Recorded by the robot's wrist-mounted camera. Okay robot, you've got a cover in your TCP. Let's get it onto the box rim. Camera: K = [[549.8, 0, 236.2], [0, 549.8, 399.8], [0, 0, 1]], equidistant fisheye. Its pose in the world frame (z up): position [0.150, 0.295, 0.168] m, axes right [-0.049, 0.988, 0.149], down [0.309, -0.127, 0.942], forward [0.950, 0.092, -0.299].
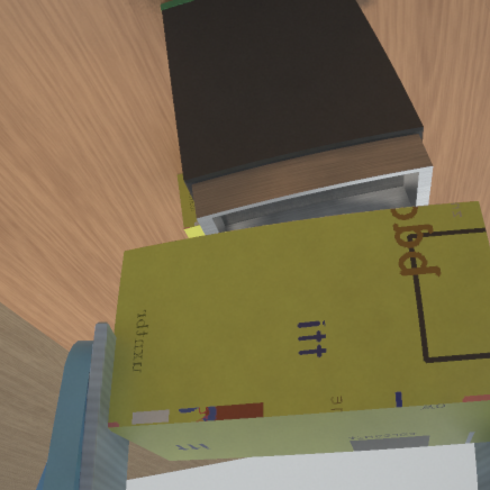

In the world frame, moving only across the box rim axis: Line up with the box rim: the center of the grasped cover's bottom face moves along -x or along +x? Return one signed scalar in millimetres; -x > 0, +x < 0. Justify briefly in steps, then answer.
Move right ≈ 4.9 mm, along [-0.31, 0.95, 0.00]
Move to the far side ≈ 25.0 mm, along [0.95, 0.31, 0.00]
x: 4.9 × -0.31 + 25.0 × 0.95 = 22.2 mm
Answer: -22.2

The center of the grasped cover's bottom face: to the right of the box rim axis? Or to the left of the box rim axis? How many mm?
4.9 mm left

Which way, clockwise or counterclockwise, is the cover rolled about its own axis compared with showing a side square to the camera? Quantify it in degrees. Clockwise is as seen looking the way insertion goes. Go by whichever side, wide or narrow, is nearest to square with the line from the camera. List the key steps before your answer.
Across its leading end, its midline runs from (153, 282) to (473, 242)
Square to the camera, that would run from (144, 270) to (469, 257)
So it's rolled about 9° counterclockwise
Answer: 9° counterclockwise

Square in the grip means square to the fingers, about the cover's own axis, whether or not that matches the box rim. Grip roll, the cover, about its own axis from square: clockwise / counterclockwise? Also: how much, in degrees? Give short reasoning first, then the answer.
Across its leading end, its midline runs from (153, 282) to (473, 242)
Square in the fingers, that would run from (140, 260) to (464, 267)
So it's rolled about 16° counterclockwise
Answer: 16° counterclockwise

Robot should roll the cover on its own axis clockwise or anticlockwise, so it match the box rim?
clockwise

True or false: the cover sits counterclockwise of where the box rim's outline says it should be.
True.

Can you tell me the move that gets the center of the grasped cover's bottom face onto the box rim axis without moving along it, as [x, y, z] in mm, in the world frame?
[22.2, 12.4, 0.0]

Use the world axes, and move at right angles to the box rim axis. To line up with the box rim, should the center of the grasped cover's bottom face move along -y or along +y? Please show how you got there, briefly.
Move right ≈ 4.9 mm, along [-0.31, 0.95, 0.00]
Move to the far side ≈ 25.0 mm, along [0.95, 0.31, 0.00]
y: 4.9 × 0.95 + 25.0 × 0.31 = 12.4 mm
Answer: +y

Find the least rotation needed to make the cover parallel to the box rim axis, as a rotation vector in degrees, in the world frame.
[-10, 0, 0]

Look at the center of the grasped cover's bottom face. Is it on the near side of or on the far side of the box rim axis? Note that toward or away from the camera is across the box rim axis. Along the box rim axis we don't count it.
Near side

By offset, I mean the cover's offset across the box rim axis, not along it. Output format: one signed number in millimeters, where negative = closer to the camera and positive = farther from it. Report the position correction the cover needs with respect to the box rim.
25.0

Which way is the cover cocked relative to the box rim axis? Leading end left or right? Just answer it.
Right

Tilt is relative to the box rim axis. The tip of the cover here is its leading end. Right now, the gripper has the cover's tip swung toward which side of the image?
Right

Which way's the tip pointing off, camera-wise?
Away from the camera.
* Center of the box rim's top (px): (319, 214)
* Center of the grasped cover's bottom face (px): (306, 260)
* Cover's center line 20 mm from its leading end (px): (311, 366)
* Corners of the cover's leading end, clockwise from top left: (124, 249), (478, 199), (468, 278), (178, 310)
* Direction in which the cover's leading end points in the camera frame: [0.02, -0.95, 0.31]
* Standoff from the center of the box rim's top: 25.9 mm
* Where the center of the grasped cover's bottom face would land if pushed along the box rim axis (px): (278, 152)
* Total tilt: 10°
